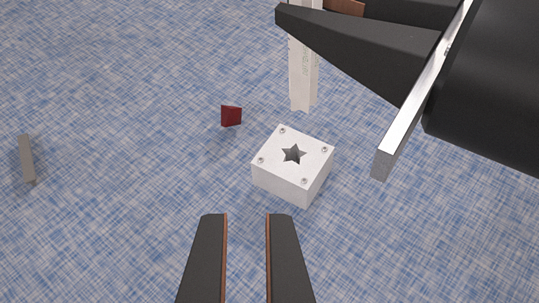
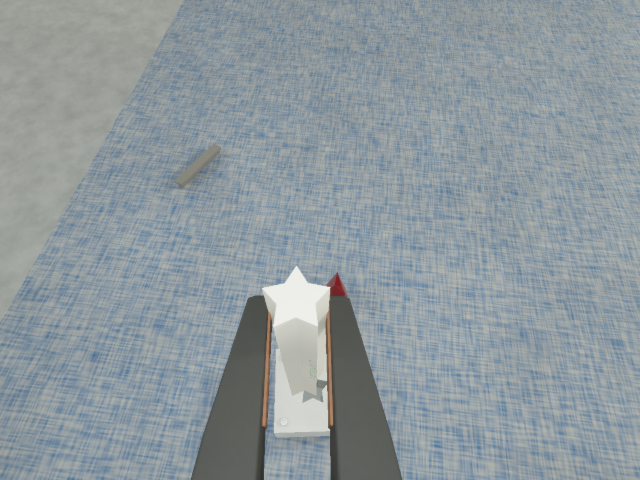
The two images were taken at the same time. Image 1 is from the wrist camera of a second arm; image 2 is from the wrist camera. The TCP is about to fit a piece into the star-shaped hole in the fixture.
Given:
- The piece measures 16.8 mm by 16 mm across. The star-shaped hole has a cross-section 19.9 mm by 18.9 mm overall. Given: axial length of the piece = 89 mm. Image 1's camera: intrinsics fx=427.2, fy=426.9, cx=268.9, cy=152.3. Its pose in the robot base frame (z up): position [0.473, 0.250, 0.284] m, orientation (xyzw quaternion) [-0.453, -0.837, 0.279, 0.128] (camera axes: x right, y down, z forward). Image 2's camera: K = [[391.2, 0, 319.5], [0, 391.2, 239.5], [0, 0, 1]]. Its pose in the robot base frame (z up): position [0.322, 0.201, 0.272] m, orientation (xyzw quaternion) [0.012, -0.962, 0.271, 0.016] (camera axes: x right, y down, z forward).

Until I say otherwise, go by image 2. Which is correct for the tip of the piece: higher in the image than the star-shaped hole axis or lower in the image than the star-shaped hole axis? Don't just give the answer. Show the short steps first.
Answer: Leading end at (304, 378), star-shaped hole at (312, 387)
Gap along the axis ≈ 64.0 mm
Pushed straight in, it lands at (303, 402)
Its miss has a component of 15.2 px down in the image
Scale that way ≈ 1.82 px/mm
Offset = 15.2 / 1.82 = 8.4 mm
Answer: Lower

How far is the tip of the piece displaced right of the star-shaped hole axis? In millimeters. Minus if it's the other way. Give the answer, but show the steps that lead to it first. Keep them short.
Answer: Leading end at (304, 378), star-shaped hole at (312, 387)
Gap along the axis ≈ 64.0 mm
Pushed straight in, it lands at (303, 402)
Its miss has a component of 8.5 px left
Scale that way ≈ 1.71 px/mm
Offset = 8.5 / 1.71 = 5.0 mm
Answer: -5.0

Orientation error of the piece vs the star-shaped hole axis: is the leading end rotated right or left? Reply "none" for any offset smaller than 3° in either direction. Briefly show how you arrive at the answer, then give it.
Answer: Leading end at (304, 378)
50 mm back along its center line: (300, 345)
If it were straight, that would be at (304, 345)
The difference has a component of 4.0 px left
At about 3.04 px/mm, that's 4.0 / 3.04 = 1.3 mm
Its tail end leans asin(1.3 / 50) = 1° that way, so its leading end points right
Answer: none
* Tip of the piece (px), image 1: (301, 103)
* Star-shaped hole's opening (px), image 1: (293, 154)
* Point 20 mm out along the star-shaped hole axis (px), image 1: (293, 137)
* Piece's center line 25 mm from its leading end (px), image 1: (302, 73)
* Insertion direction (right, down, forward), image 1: [0.04, 0.58, 0.81]
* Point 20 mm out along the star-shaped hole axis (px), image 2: (313, 380)
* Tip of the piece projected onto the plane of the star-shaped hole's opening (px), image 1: (299, 163)
